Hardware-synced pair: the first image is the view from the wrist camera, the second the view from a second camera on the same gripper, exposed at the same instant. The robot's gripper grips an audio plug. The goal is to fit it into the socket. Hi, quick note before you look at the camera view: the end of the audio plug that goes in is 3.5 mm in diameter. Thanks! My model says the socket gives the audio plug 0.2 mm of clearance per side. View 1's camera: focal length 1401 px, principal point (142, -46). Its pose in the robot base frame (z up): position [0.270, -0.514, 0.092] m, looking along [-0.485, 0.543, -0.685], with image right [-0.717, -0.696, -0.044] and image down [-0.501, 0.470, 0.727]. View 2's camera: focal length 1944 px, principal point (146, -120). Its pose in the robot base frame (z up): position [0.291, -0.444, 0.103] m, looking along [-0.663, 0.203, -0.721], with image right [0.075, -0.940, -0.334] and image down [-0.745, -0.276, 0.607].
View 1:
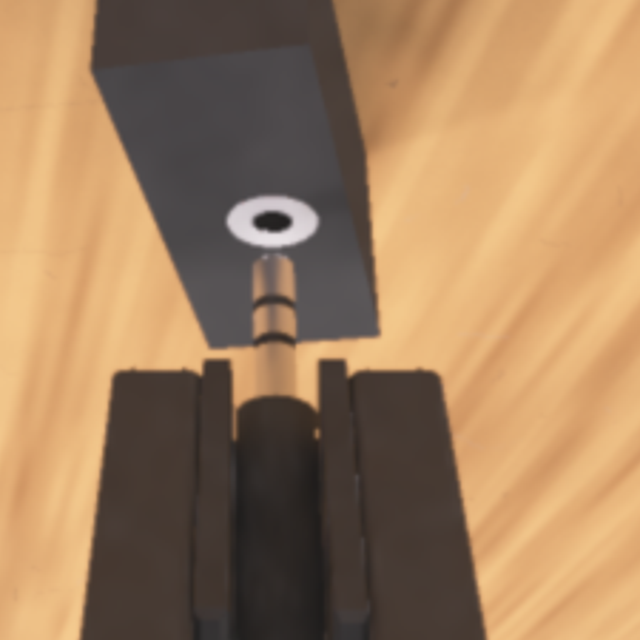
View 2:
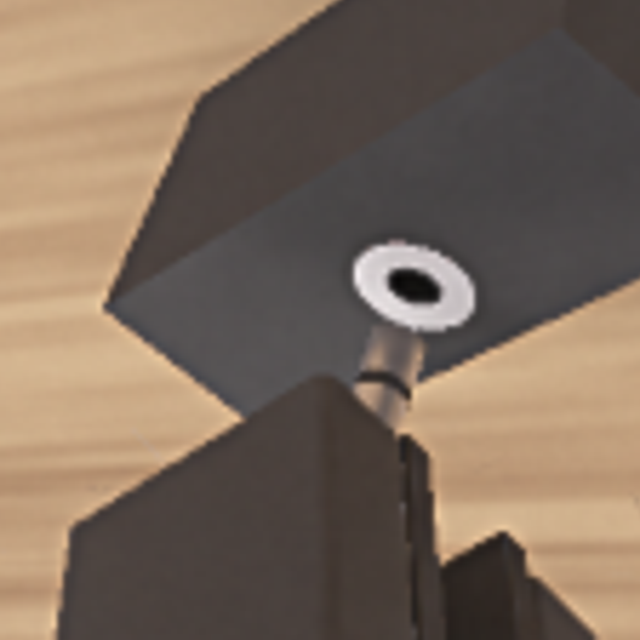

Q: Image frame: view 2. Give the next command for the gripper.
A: It's lined up and straight, so slide it straight in.
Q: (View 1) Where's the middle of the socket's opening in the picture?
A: (272, 221)
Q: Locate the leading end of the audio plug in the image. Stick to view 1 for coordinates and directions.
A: (273, 261)
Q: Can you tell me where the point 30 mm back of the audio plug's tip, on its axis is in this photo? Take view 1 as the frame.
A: (280, 621)
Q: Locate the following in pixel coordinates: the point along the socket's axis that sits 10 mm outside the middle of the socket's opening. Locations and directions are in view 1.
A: (274, 322)
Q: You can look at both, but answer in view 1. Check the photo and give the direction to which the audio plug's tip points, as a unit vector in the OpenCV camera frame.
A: [0.05, -0.73, 0.69]
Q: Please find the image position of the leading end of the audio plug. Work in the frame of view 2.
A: (399, 335)
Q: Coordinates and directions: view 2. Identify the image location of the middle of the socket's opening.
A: (414, 286)
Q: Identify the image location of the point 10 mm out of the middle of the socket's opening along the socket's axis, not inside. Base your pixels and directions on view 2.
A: (376, 409)
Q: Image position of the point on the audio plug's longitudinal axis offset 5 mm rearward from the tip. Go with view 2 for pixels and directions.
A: (380, 398)
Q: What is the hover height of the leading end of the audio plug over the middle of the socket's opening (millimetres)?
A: 4.1 mm
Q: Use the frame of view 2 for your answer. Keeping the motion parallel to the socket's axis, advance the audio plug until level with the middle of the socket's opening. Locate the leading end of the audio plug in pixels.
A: (414, 286)
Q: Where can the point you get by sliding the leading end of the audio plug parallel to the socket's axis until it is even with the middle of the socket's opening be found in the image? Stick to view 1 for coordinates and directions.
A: (272, 221)
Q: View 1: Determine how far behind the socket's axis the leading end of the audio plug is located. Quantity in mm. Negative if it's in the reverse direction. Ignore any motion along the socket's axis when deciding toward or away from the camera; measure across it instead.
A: 0.0
